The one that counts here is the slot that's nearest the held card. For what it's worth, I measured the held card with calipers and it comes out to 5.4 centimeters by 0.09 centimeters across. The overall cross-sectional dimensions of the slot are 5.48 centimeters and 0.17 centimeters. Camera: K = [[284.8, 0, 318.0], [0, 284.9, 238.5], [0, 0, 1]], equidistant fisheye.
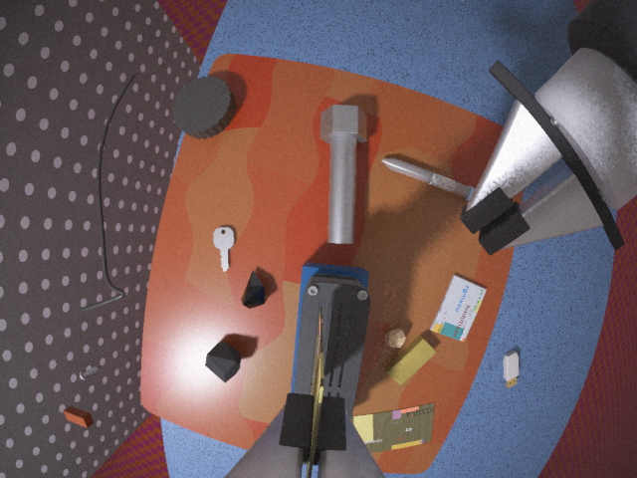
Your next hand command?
It's lined up and straight, so guide it straight in.

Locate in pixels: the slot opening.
[316, 345]

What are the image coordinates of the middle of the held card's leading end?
[316, 352]

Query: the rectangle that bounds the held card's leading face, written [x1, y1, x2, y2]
[311, 309, 321, 390]

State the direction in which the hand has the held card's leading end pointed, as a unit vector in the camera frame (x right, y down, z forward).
[0.01, -0.01, 1.00]

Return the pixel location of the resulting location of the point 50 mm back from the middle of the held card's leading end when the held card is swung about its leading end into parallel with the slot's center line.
[314, 398]

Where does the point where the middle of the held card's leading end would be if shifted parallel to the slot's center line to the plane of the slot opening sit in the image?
[316, 346]
